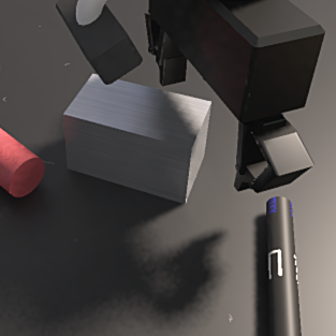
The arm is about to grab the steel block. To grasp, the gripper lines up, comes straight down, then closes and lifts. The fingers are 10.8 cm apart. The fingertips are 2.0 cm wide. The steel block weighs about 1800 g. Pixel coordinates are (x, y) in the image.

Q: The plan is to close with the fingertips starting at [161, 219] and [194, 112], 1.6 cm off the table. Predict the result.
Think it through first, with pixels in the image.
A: Way in: clear.
The fingers overlap it by 3.5 cm from their tips.
Width at the pads: 5.3 cm
Once gripped, the pads press on it about 5° from head-on.
Weight: about 1800 g
Center of mass: [137, 136], 3.3 cm horizontally from the middle of where it's gripped
That's more twist than the pads can resist.
Answer: It swings in the fingers, since they grip too far from its center of mass.
